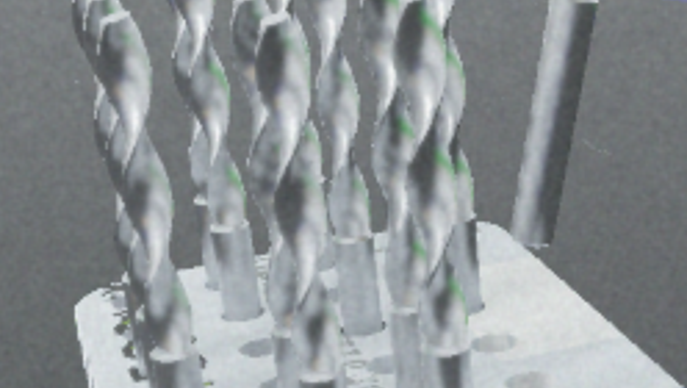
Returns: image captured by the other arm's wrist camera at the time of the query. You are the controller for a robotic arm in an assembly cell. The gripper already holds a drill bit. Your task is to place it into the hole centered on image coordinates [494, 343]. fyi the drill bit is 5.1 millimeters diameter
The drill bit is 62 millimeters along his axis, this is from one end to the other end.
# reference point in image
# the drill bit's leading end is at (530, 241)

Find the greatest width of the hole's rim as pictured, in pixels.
49 px
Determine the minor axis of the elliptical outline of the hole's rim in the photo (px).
19 px
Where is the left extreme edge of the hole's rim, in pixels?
(469, 345)
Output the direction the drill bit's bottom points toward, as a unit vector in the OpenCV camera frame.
[-0.12, 0.86, 0.50]
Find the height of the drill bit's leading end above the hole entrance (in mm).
12.4 mm
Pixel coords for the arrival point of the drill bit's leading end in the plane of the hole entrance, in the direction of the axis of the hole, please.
(536, 340)
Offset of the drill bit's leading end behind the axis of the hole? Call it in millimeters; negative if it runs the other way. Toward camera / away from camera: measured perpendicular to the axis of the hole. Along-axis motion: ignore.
-0.3
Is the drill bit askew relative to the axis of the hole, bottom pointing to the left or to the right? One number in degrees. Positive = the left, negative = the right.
13
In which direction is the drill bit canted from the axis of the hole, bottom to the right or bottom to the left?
Left
